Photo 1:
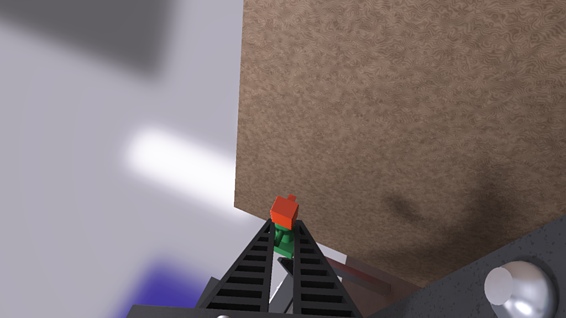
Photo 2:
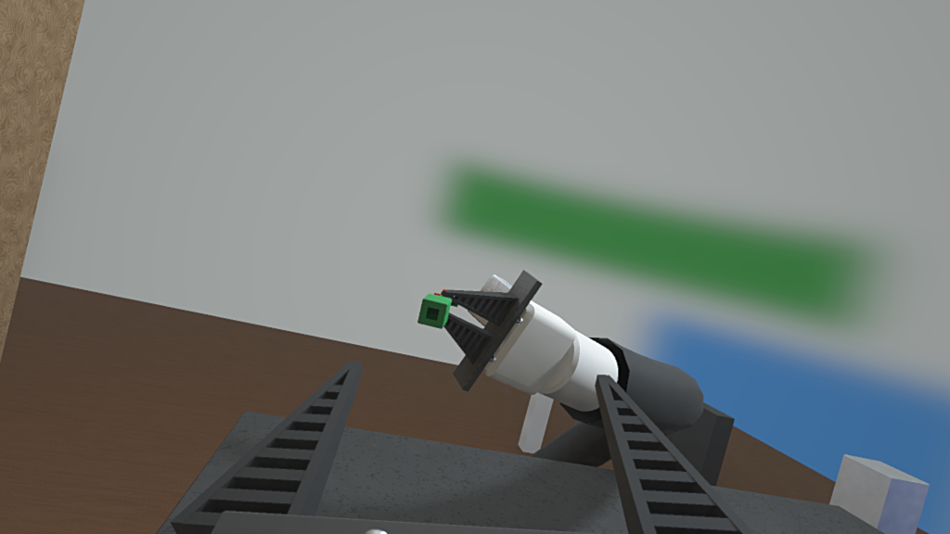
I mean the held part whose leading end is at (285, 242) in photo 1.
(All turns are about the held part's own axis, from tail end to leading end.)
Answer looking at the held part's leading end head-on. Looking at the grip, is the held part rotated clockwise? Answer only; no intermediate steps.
No
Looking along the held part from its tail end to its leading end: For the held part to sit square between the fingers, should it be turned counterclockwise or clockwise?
Counterclockwise
